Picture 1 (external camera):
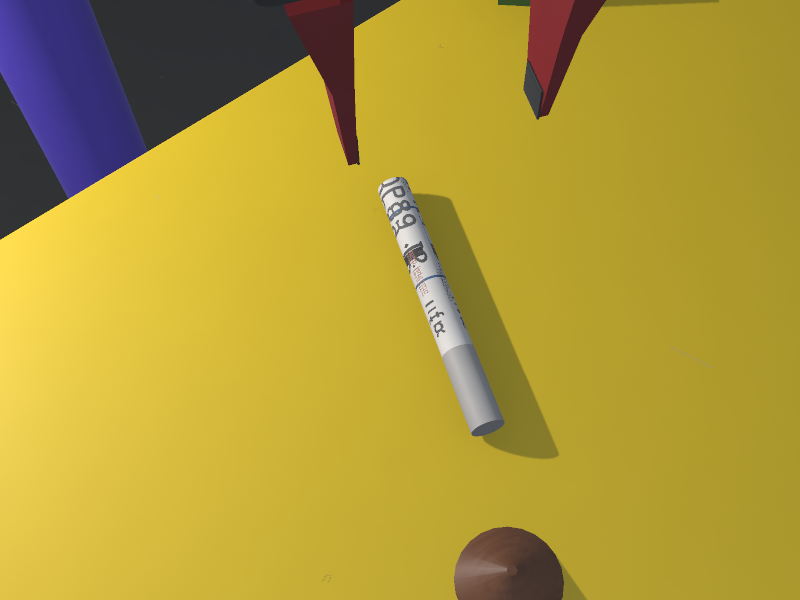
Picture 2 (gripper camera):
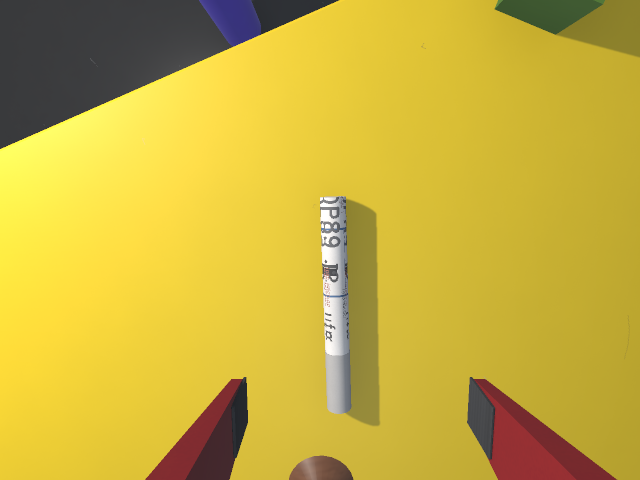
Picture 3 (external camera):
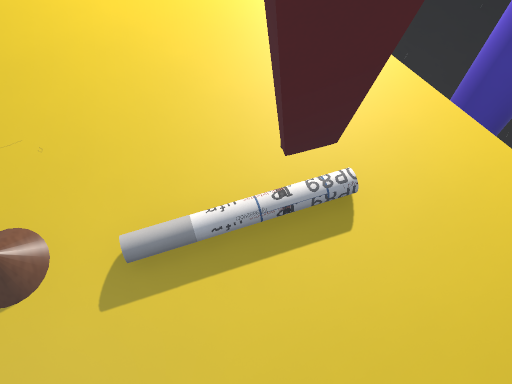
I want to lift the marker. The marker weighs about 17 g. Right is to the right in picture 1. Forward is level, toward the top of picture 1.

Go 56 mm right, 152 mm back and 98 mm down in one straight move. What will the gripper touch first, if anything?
Nothing
